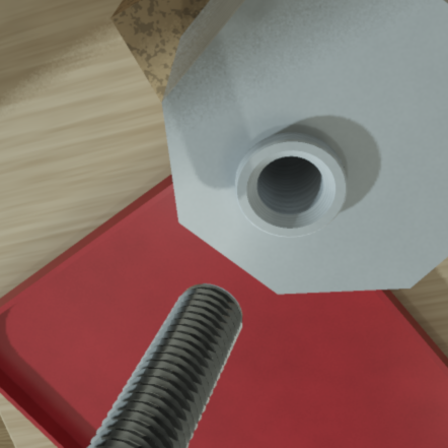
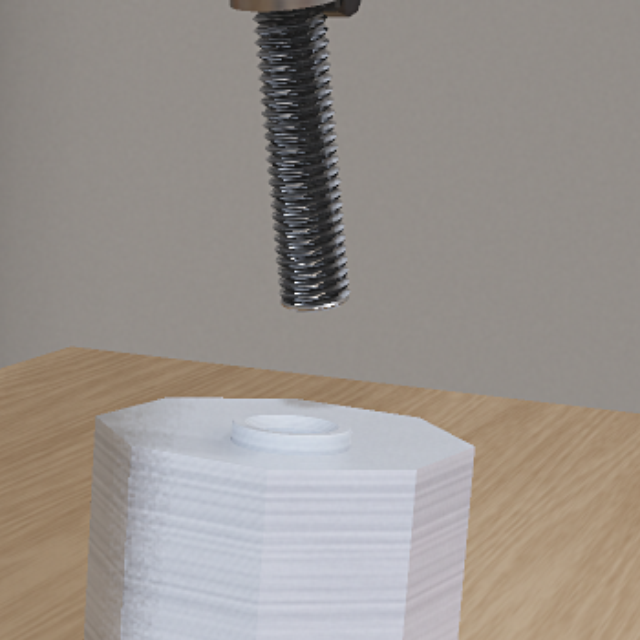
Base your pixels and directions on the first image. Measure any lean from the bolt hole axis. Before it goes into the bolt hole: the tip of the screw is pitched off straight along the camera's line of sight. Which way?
Away from the lens
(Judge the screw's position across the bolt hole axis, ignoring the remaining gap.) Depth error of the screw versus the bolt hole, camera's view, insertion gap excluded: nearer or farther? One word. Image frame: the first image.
farther
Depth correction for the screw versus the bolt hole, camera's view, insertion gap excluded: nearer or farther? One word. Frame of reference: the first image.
nearer
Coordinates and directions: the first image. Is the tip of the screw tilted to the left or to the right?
The tip is tilted to the right.
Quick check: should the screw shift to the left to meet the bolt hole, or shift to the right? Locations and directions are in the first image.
It should shift to the right.
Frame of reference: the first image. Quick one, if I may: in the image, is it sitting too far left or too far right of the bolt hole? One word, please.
left
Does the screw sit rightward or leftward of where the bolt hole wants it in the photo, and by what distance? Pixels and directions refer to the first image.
Leftward, 15 mm
